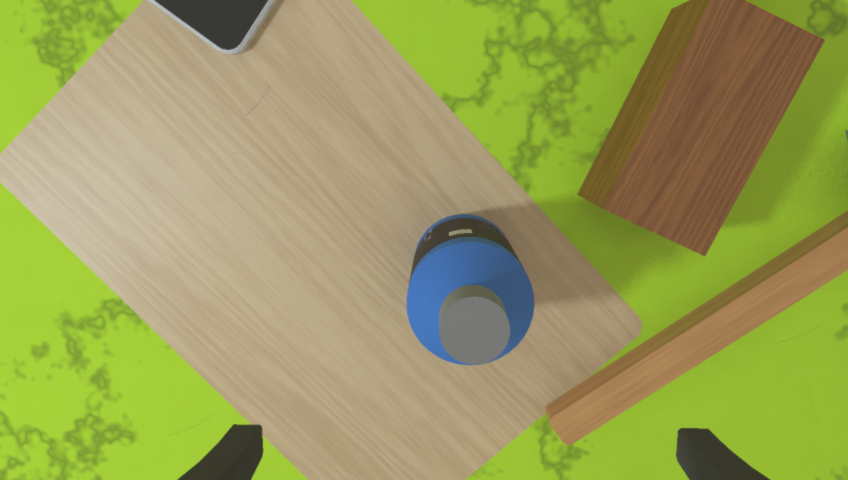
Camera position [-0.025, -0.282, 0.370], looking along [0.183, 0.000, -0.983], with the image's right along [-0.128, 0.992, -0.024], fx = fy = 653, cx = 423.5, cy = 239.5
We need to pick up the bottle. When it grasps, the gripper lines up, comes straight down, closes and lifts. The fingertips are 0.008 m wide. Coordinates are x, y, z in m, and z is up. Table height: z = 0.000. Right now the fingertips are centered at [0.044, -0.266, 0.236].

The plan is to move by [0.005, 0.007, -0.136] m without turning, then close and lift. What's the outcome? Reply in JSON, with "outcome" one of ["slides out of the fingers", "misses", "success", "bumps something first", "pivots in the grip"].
{"outcome": "success"}

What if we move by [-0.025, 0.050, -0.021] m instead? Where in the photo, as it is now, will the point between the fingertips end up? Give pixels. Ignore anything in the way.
[681, 335]
